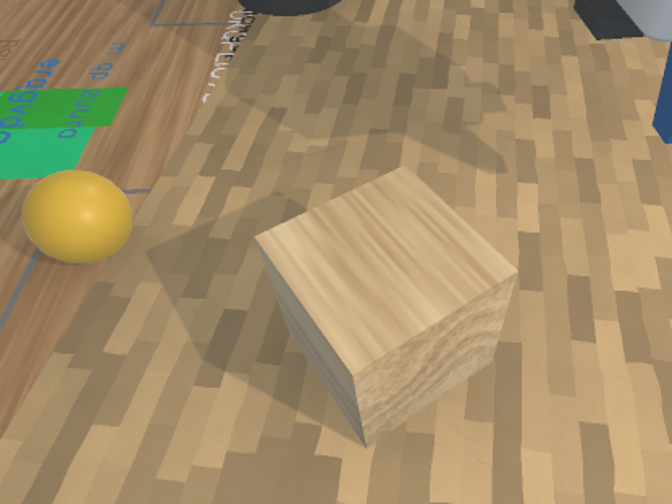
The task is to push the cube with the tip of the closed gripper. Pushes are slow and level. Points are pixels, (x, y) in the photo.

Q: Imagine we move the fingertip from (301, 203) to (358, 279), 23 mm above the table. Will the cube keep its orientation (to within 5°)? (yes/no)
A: yes

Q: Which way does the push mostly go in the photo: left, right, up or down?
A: down
